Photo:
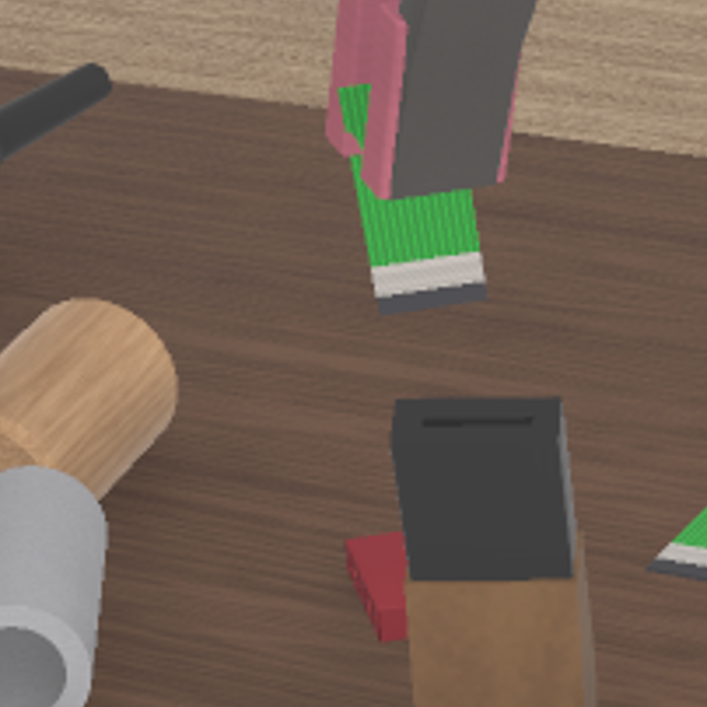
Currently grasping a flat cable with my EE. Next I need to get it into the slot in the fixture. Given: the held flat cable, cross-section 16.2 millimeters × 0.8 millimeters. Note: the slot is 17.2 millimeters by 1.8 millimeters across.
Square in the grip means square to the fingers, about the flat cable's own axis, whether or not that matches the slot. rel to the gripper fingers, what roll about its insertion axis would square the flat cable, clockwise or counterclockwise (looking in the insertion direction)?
counterclockwise

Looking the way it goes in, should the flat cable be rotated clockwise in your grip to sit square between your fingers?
No

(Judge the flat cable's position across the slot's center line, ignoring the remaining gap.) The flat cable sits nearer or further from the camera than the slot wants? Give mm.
Further, 3.3 mm.

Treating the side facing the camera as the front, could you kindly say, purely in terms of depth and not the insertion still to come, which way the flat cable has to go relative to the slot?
Toward the front

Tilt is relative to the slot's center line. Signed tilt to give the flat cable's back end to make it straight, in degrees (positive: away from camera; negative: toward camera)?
+4°

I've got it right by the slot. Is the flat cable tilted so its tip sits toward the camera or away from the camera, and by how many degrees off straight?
Tip away from the camera, 4°

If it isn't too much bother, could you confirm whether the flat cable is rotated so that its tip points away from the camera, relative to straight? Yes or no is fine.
Yes

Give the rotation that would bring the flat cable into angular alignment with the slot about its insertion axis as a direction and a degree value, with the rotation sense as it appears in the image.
clockwise 10 deg

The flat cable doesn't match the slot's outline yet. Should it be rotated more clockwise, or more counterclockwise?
It should be rotated more clockwise.

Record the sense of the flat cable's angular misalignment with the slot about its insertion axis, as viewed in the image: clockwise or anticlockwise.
anticlockwise

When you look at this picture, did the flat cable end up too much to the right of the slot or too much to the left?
left

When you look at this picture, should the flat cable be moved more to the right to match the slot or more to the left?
right

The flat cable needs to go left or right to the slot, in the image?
Right
